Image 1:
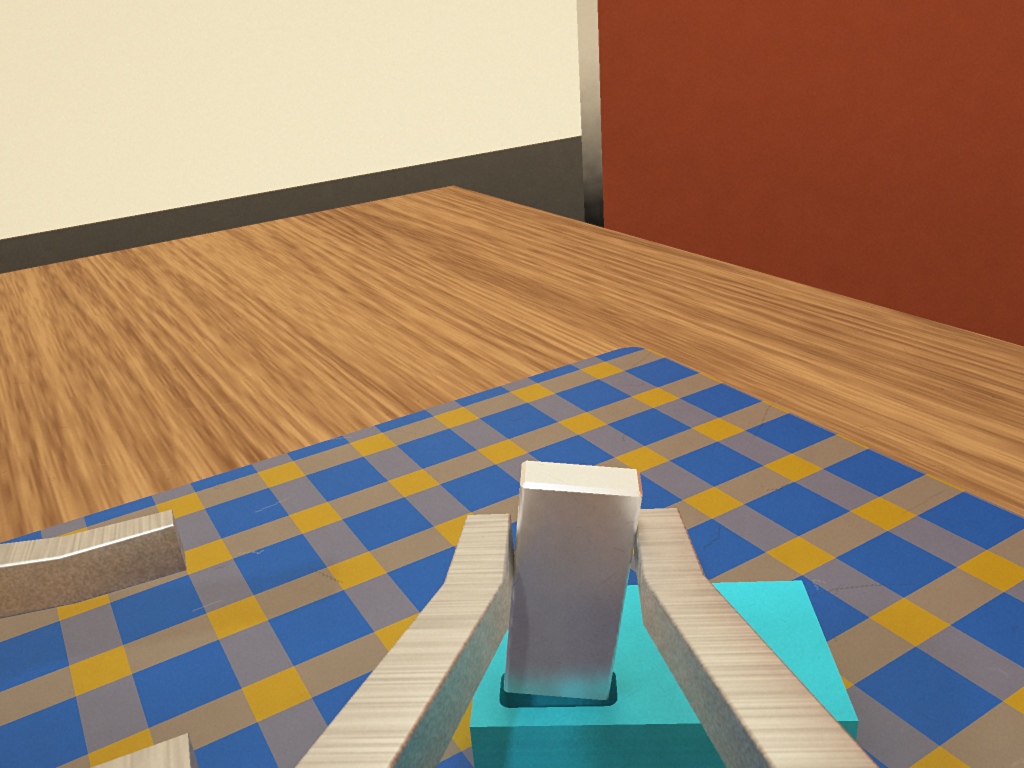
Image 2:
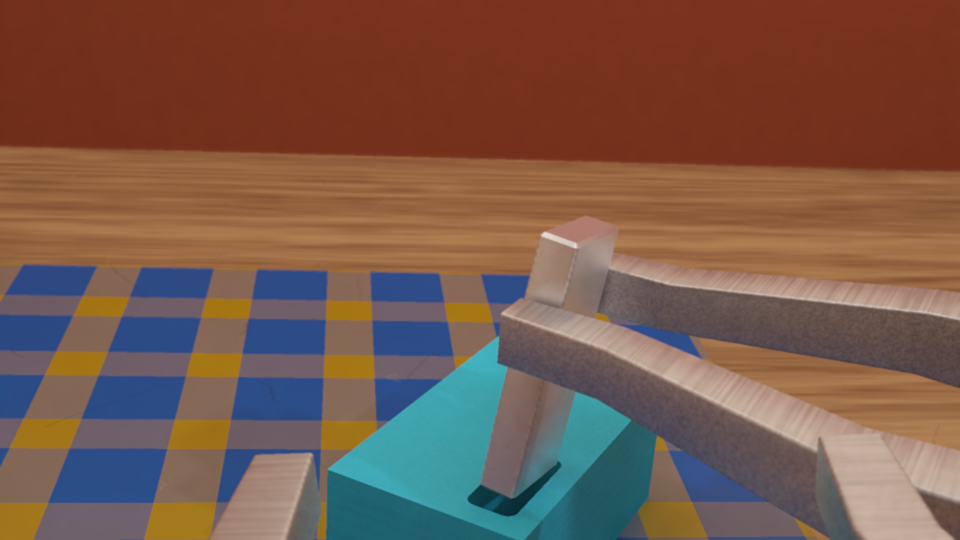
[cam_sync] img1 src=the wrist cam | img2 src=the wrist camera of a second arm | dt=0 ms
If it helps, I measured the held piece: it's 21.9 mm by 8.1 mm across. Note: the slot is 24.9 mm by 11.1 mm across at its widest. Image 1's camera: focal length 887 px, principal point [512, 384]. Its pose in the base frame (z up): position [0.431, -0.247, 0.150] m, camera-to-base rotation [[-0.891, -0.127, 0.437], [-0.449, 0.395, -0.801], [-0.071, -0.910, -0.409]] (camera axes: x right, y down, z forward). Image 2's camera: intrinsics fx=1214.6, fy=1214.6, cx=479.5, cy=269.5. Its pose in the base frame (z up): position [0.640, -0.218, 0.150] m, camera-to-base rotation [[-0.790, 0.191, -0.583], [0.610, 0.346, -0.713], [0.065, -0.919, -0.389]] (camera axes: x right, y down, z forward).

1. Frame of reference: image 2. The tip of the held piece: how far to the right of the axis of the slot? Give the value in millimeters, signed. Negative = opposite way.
0.4
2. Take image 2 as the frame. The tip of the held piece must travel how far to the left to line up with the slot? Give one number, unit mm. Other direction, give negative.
0.4
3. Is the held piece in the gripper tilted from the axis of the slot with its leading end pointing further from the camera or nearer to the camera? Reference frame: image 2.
Nearer
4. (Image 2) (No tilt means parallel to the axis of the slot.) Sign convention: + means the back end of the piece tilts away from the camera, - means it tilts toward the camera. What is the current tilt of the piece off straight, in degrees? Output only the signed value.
+5
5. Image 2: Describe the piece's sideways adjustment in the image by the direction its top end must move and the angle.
Left, 8°
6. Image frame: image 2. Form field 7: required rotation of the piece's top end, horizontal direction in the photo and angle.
Left, 8°
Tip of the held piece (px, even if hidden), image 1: [555, 683]
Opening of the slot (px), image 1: [558, 687]
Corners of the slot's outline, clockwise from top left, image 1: [501, 670], [615, 668], [618, 706], [498, 708]
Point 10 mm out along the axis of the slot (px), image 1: [555, 650]
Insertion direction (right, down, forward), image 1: [0.07, 0.91, 0.41]
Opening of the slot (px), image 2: [515, 481]
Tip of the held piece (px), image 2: [518, 475]
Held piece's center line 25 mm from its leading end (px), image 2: [546, 365]
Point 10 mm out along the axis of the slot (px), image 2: [519, 439]
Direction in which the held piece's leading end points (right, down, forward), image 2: [-0.21, 0.93, 0.31]
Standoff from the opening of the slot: 1.8 mm
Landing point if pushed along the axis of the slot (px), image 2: [517, 483]
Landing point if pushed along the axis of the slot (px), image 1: [556, 689]
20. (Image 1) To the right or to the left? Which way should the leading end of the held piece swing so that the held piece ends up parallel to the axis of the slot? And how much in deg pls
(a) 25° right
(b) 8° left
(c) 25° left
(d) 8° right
d
